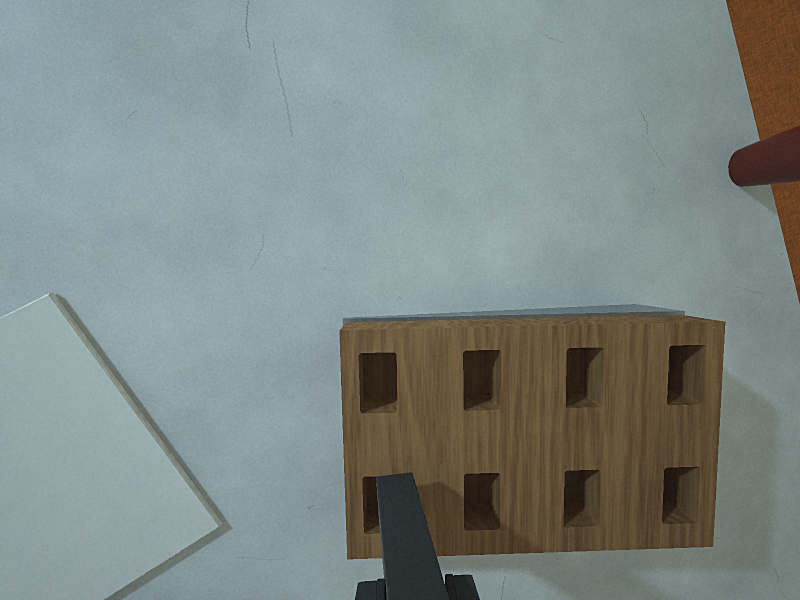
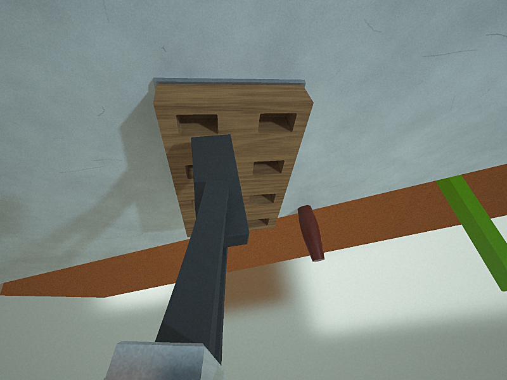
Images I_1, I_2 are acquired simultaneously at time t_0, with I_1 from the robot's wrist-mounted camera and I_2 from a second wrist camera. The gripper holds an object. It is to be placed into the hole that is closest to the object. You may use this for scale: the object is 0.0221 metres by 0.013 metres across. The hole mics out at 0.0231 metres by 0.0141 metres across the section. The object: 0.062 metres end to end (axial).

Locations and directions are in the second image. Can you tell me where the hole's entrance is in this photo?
(198, 125)

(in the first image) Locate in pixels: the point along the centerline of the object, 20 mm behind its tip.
(403, 543)

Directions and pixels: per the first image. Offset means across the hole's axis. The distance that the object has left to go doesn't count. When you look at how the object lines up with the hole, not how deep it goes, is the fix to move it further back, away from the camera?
Yes

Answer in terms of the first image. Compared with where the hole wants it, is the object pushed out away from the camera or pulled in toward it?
Pulled in

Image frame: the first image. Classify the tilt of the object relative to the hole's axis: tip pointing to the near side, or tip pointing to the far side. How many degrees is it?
2 degrees to the far side

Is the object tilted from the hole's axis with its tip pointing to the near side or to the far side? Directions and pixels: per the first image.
Far side

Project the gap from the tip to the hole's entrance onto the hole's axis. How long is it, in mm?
9.9 mm

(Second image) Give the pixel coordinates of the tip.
(211, 143)

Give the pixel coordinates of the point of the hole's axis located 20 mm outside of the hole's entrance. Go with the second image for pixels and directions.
(198, 147)

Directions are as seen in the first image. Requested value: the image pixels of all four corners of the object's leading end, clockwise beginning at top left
(377, 477), (410, 473), (414, 528), (381, 533)

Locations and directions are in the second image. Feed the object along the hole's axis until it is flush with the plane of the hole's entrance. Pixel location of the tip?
(210, 132)

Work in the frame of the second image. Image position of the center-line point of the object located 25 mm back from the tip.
(216, 177)

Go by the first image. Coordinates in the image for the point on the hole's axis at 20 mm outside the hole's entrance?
(379, 543)

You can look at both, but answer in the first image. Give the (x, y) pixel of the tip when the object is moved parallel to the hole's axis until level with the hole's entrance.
(396, 486)

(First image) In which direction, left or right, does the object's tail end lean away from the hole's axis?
Right

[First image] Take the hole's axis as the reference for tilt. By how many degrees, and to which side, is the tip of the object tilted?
6° to the left

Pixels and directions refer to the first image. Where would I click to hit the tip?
(396, 503)

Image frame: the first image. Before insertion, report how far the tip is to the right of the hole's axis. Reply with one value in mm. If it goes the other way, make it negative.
5.5

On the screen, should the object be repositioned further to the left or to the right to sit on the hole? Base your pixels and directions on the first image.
It should be repositioned further to the left.

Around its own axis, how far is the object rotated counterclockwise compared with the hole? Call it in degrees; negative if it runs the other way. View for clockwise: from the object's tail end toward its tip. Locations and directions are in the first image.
2

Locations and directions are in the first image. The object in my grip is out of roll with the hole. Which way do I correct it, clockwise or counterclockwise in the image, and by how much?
Clockwise, by 2°.

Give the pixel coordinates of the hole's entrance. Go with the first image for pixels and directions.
(381, 505)

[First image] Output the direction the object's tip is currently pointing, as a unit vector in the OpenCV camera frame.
[-0.12, -0.05, 0.99]

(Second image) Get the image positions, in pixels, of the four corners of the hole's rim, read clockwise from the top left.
(175, 114), (217, 114), (218, 134), (179, 135)

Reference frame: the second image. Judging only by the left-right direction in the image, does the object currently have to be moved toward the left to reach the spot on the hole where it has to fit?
Yes
